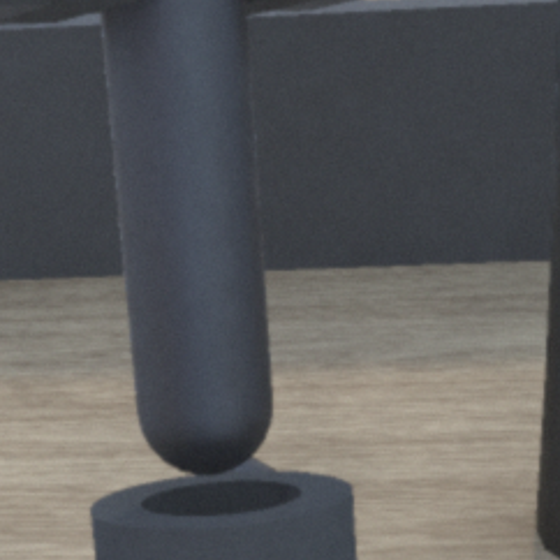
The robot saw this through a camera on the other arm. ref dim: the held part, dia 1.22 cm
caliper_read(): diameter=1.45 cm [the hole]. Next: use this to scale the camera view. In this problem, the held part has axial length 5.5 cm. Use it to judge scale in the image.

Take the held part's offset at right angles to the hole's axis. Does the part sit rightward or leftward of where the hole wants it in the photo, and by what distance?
Leftward, 1 mm
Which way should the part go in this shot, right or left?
It should go right.
